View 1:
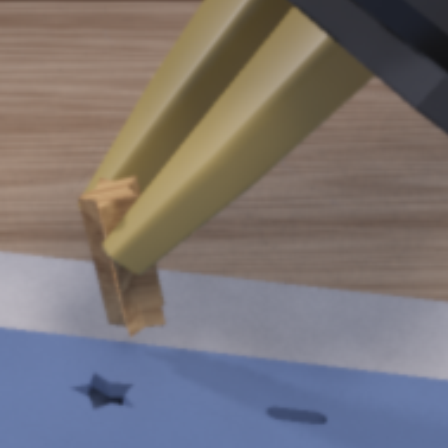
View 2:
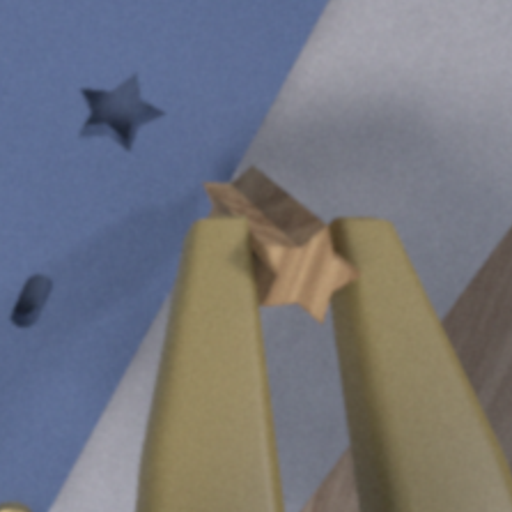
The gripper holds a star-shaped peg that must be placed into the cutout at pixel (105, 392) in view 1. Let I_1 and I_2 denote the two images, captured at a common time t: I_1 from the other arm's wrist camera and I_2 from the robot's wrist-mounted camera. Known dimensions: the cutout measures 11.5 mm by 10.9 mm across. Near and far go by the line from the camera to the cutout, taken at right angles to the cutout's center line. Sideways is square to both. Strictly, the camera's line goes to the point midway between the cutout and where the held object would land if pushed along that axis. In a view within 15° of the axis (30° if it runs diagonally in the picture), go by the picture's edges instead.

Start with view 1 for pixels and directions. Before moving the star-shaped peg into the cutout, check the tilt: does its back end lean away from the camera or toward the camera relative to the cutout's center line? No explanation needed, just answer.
toward
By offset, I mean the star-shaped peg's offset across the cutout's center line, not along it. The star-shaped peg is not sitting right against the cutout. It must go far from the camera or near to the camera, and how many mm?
Near to the camera, by 17.8 mm.
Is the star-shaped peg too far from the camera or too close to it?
Too far from the camera, by 17.8 mm.
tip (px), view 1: (140, 319)
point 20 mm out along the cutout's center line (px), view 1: (123, 291)
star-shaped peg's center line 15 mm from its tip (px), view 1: (123, 249)
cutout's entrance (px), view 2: (117, 113)
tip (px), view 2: (236, 205)
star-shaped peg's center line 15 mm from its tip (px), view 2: (272, 241)
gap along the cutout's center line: 0.47 cm
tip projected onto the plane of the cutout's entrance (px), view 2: (229, 184)
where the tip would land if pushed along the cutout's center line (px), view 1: (135, 342)
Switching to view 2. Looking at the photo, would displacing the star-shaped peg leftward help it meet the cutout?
Yes
